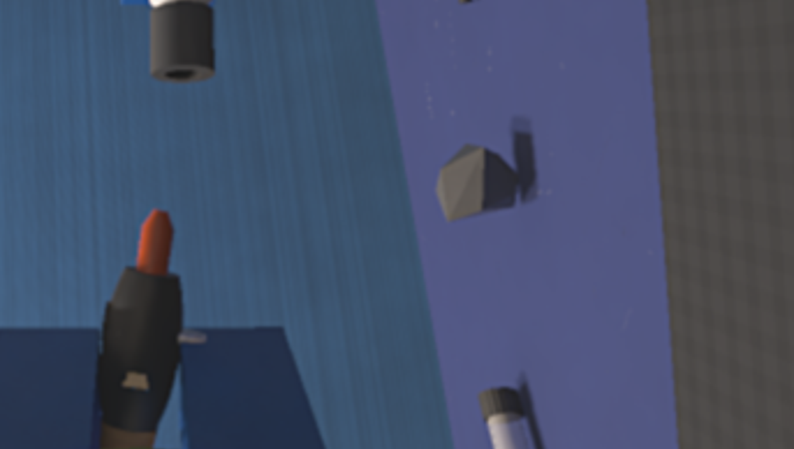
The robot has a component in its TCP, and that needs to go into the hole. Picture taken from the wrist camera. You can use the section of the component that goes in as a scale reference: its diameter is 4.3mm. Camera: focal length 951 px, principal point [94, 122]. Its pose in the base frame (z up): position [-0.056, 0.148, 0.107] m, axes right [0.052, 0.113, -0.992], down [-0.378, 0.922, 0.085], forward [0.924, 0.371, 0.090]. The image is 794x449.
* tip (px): [161, 210]
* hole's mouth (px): [182, 74]
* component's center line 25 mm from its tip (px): [133, 396]
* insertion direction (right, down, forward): [0.01, -0.97, 0.23]
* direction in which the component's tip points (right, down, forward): [0.15, -0.99, 0.02]
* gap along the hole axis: 18.9 mm
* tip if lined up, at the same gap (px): [184, 210]
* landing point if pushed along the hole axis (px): [160, 74]
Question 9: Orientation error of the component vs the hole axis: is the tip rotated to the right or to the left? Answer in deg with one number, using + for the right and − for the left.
9
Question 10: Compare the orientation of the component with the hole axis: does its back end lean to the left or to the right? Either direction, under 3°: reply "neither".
left
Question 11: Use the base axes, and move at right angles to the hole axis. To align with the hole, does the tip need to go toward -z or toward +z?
-z
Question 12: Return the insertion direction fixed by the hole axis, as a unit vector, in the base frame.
[0.58, -0.81, -0.07]
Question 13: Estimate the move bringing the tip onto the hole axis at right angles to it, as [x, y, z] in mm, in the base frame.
[0.2, 0.4, -3.1]
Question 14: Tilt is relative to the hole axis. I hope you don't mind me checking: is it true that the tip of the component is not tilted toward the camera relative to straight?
No
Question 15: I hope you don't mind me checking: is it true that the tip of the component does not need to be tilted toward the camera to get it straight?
Yes
